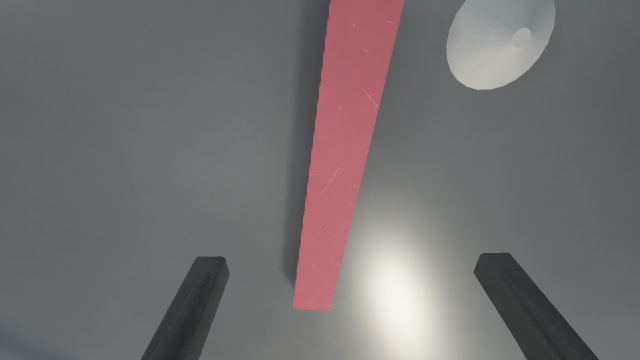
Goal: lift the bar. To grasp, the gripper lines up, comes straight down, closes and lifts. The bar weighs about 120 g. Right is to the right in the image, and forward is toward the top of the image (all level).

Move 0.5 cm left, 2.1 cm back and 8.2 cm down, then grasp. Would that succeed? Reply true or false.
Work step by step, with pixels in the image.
Open fingertips: (263, 192) and (397, 190)
Their height above the table: 0.6 cm
Way in: clear.
The fingers overlap it by 1.2 cm from their tips.
Width at the pads: 3.2 cm
Once gripped, the pads press on it about 10° from head-on.
Weight: about 120 g
Center of mass: (330, 195), 0.1 cm horizontally from the middle of where it's gripped
The pads can hold that.
Answer: true
